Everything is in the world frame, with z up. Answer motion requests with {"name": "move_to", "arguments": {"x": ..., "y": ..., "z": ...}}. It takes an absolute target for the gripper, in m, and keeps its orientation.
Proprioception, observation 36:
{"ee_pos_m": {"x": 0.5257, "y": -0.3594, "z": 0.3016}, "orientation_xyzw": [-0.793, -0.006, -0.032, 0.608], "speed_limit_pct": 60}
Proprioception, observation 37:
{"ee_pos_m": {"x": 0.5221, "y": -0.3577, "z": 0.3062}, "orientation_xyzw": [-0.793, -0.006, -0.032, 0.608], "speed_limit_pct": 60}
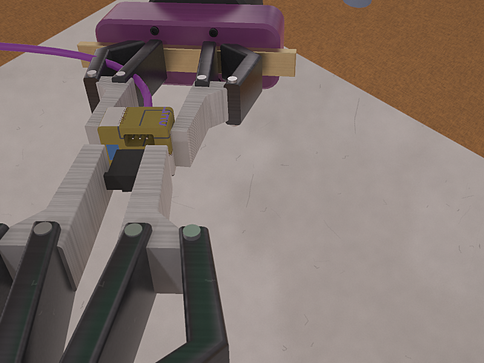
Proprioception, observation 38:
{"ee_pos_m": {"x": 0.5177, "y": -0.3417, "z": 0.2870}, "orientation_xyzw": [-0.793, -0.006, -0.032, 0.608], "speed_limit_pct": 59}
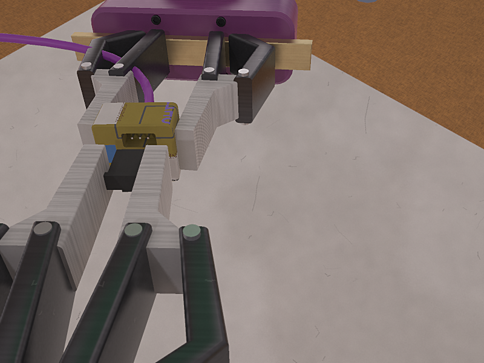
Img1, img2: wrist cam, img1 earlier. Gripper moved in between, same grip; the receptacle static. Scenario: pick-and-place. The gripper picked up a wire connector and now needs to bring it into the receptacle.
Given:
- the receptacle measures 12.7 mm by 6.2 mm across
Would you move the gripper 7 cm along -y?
{"name": "move_to", "arguments": {"x": 0.5177, "y": -0.4117, "z": 0.2870}}
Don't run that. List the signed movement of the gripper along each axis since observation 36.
{"x": -0.0080, "y": 0.0177, "z": -0.0146}
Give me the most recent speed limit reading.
59%
